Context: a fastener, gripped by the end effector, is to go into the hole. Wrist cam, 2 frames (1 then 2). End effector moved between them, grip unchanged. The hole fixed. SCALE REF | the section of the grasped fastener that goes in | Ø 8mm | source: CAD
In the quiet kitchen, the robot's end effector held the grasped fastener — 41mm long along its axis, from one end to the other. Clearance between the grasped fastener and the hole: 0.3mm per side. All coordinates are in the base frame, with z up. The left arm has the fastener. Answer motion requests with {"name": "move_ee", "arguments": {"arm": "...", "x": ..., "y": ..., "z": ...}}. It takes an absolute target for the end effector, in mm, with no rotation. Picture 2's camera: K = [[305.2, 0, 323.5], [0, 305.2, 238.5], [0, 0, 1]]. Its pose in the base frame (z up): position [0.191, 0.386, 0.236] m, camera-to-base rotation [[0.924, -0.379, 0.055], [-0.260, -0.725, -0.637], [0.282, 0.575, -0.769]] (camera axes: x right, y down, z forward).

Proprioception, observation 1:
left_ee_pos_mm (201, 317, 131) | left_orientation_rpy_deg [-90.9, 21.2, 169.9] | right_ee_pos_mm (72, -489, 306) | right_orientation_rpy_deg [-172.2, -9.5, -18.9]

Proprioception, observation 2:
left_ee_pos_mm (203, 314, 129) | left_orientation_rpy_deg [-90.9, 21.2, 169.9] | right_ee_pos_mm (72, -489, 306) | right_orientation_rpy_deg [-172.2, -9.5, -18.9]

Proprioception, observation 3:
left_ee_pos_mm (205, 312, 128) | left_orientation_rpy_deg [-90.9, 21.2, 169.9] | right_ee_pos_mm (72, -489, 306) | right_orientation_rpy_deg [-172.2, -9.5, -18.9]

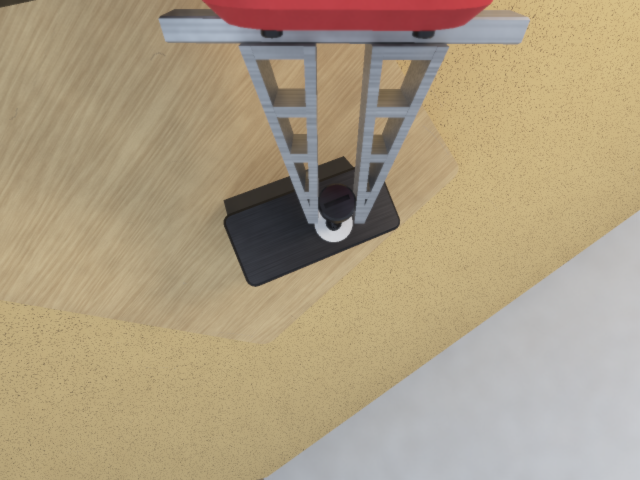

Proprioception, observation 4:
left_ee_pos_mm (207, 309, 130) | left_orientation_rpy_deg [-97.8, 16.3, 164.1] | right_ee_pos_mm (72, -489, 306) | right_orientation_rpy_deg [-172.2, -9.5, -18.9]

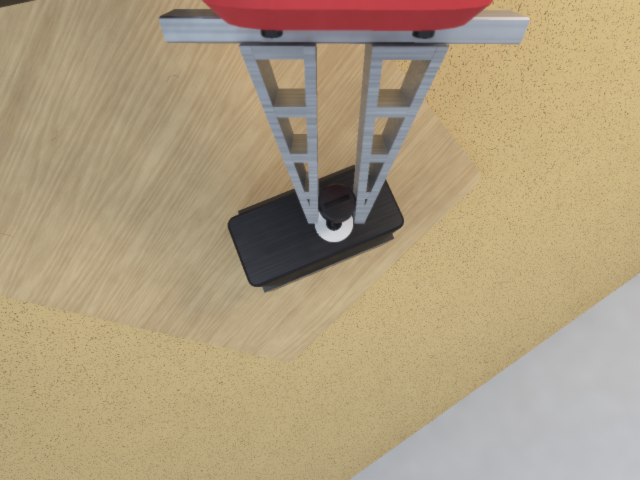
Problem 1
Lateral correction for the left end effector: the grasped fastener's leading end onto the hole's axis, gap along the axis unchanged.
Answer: {"name": "move_ee", "arguments": {"arm": "left", "x": 207, "y": 309, "z": 130}}

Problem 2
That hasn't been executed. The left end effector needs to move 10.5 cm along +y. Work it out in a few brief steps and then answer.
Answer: Now at (207, 309, 130)
Move by (0, 105, 0)
x: 207 + 0 = 207
y: 309 + 105 = 414
z: 130 + 0 = 130
Answer: {"name": "move_ee", "arguments": {"arm": "left", "x": 207, "y": 414, "z": 130}}
